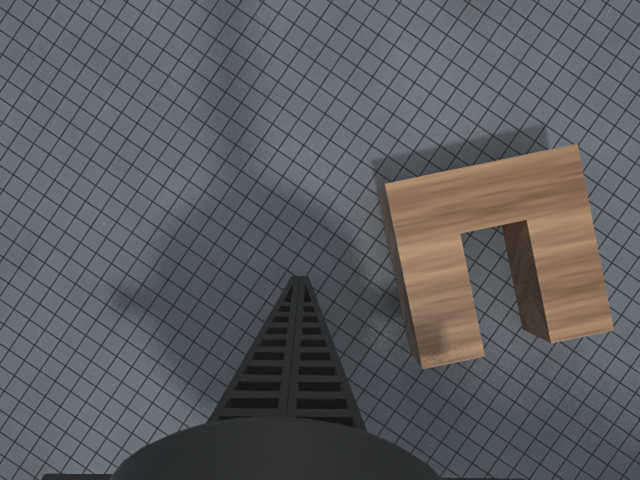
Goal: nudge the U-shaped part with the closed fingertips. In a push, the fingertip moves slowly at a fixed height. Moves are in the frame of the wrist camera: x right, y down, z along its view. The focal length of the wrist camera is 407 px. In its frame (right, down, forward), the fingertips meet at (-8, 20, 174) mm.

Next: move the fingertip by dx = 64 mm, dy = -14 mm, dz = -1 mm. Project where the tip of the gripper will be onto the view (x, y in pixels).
(450, 253)

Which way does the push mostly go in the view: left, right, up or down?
right

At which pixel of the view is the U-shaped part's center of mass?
(485, 246)

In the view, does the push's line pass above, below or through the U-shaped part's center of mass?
Through it

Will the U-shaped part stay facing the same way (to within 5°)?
Yes.
